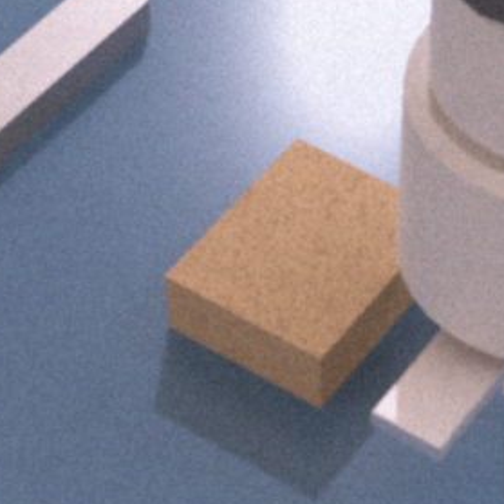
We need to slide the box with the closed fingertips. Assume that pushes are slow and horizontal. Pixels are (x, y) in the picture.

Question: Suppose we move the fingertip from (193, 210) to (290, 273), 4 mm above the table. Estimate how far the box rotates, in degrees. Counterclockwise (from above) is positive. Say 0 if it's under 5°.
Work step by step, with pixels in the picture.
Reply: In the picture, it goes mostly right.
The center of mass is at (308, 269). Projected to the push's height, it's at (308, 285).
The push's line passes through the center of mass.
Pushing right, through the center of mass, slides it with almost no turn.
Answer: 0
